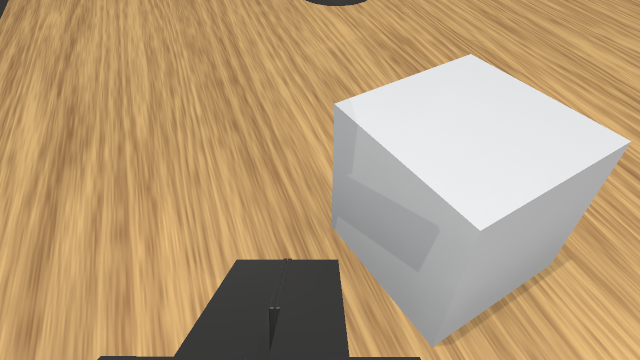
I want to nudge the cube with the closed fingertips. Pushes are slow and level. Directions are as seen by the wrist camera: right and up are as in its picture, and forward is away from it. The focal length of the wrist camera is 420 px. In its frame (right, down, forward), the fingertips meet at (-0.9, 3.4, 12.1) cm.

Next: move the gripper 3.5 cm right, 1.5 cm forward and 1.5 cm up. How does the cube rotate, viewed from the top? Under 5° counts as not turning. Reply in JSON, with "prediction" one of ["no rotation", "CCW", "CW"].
{"prediction": "no rotation"}

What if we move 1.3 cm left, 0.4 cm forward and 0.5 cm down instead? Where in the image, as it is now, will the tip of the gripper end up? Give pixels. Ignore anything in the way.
(246, 309)
